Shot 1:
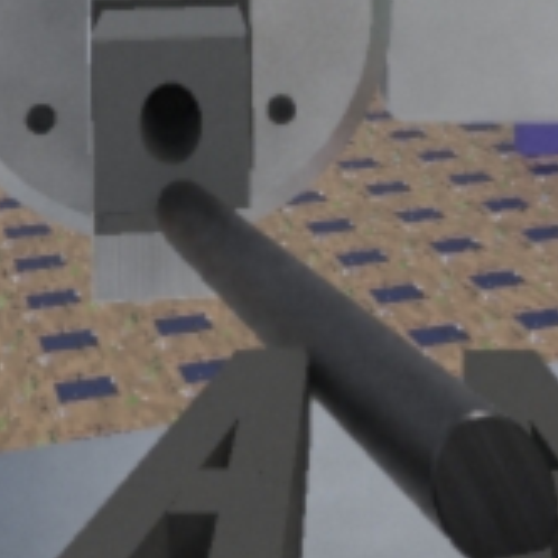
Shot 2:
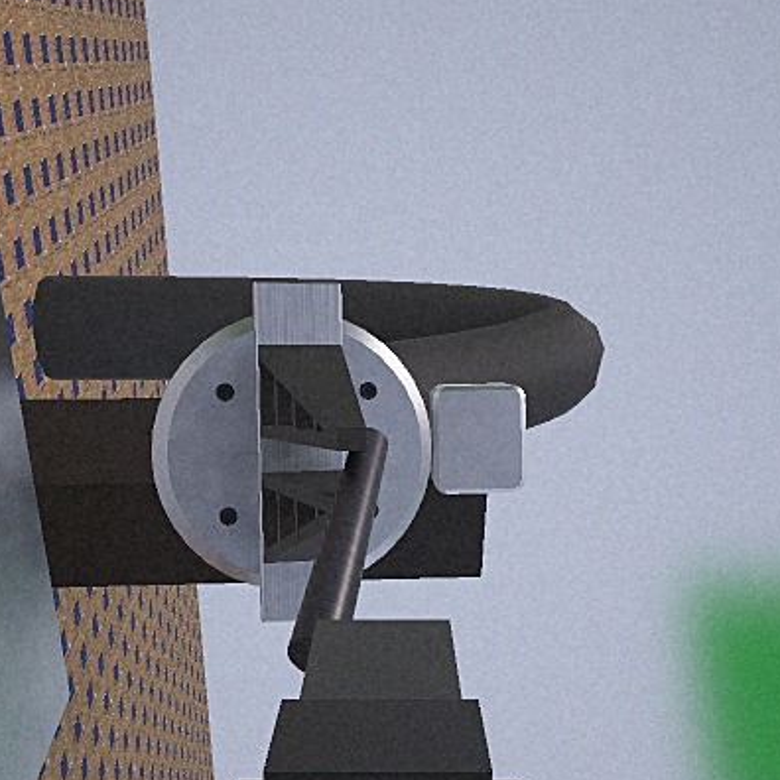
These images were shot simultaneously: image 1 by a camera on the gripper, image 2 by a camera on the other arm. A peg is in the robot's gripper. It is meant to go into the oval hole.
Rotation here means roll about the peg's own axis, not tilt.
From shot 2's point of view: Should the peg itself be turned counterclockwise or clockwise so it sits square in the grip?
Counterclockwise
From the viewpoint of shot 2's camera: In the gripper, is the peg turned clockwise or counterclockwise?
Clockwise
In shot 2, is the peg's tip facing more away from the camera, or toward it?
Toward
